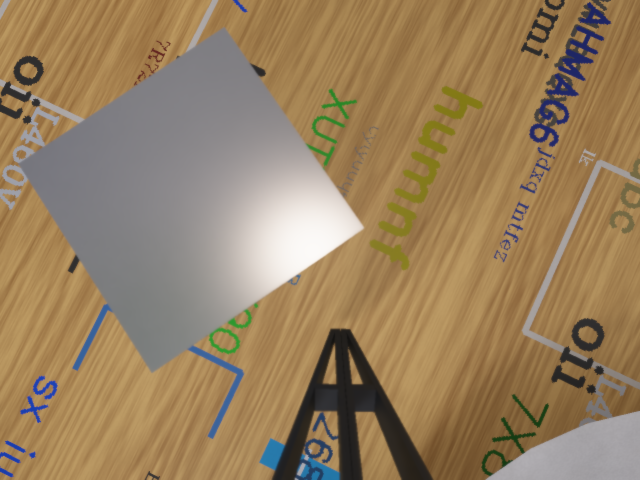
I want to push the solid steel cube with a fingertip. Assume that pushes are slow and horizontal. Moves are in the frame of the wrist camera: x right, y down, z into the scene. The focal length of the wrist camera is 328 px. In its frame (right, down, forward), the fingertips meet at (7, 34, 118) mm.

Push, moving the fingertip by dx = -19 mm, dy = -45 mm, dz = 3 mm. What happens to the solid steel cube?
It slides, and turns counterclockwise by about 20° (seen from above).
